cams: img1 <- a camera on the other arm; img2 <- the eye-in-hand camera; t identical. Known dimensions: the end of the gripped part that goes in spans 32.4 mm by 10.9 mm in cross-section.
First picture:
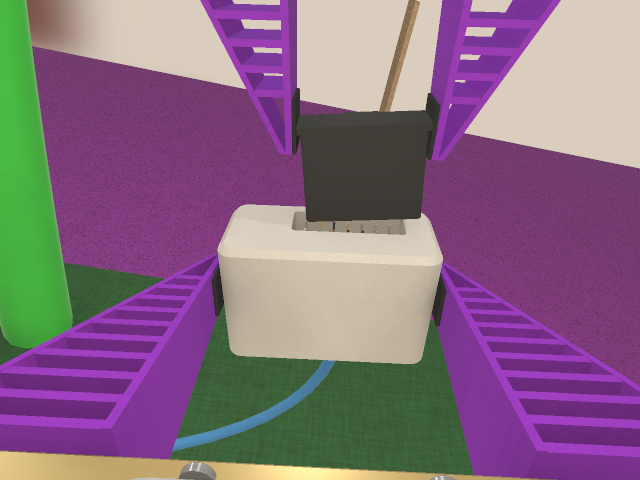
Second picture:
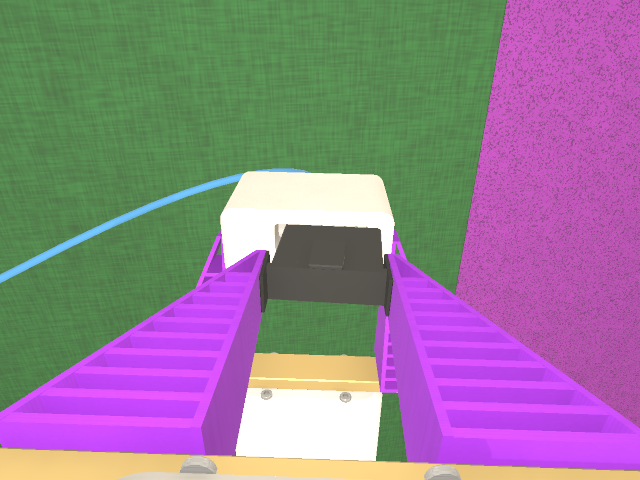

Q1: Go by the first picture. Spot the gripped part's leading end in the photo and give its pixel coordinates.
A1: (362, 211)
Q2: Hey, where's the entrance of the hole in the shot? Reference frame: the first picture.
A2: (348, 222)
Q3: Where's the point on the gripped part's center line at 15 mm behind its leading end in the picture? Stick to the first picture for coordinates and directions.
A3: (362, 163)
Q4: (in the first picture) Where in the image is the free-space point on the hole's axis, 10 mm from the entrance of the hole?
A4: (350, 191)
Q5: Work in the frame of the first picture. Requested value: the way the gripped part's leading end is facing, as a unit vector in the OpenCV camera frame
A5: [0.04, 0.85, 0.52]
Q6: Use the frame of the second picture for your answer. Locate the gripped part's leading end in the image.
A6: (332, 240)
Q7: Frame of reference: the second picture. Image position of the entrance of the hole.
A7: (321, 239)
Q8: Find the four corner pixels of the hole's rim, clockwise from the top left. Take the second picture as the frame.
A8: (274, 223), (369, 226), (366, 254), (275, 251)
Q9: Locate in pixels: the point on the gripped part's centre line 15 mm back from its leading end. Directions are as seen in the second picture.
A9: (329, 263)
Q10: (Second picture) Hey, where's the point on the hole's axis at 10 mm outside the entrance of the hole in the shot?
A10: (320, 254)
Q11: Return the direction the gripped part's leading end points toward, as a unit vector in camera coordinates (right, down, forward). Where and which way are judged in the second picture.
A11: [0.09, -0.46, 0.88]
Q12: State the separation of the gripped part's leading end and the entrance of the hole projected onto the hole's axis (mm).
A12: 3.0
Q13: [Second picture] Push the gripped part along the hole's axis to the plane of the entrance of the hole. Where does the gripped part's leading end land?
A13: (332, 235)
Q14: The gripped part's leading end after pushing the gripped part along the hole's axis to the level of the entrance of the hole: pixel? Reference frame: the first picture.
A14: (361, 220)
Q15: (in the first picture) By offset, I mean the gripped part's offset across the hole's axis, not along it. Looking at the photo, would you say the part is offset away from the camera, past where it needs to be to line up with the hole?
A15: Yes
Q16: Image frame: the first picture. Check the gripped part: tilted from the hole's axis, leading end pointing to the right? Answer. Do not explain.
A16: Yes
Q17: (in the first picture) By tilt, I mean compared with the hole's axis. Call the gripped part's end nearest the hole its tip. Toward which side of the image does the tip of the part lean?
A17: Right
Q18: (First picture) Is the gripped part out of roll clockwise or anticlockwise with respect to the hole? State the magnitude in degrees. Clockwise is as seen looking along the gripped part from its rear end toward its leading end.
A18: 1.1° anticlockwise
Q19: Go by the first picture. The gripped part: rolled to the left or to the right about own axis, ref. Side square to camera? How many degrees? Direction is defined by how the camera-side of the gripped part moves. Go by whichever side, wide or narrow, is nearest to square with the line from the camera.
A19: 3.6° right
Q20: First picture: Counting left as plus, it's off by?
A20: -3.8 mm
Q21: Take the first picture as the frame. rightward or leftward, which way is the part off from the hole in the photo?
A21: rightward
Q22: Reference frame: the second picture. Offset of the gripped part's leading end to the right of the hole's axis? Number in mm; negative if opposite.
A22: +3.9
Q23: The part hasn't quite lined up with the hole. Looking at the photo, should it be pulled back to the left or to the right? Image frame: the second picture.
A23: It should be pulled back to the left.
